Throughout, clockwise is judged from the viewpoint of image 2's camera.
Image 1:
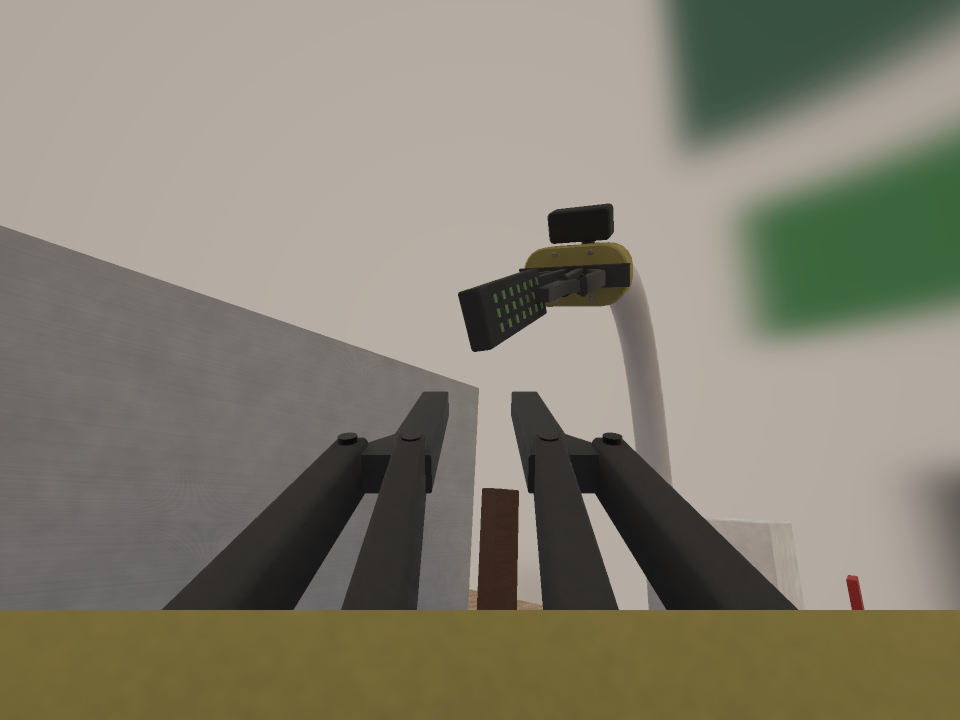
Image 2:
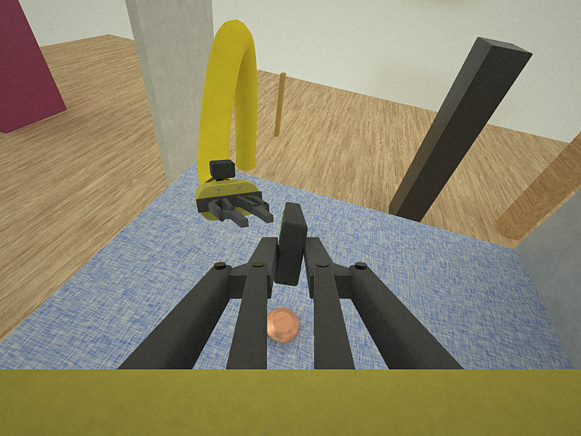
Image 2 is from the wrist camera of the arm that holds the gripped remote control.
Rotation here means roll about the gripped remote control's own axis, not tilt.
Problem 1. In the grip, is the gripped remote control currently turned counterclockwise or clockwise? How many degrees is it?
9° clockwise
